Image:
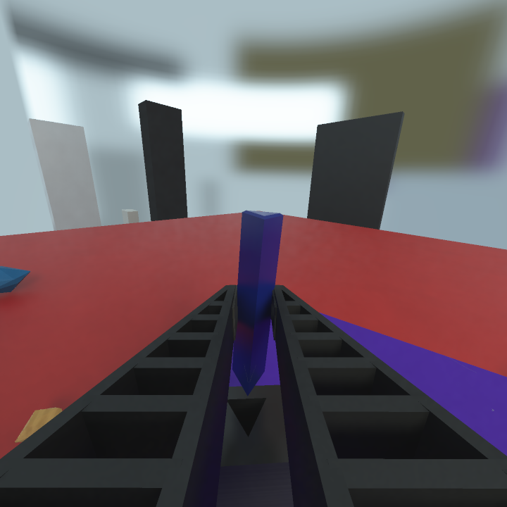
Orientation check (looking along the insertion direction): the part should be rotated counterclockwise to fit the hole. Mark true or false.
True
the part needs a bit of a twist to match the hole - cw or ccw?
ccw
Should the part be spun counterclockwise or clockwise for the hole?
Counterclockwise
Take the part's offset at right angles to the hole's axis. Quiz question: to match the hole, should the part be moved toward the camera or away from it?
Toward it
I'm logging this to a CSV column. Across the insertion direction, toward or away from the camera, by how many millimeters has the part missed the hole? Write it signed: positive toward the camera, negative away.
-7
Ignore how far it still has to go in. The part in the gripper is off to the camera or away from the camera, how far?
Away from the camera, 7 mm.
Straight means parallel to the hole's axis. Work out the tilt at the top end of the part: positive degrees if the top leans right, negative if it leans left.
+3°
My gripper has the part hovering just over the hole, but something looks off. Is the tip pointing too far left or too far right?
Too far left.
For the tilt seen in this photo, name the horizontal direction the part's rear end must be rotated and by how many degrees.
Left, 3°
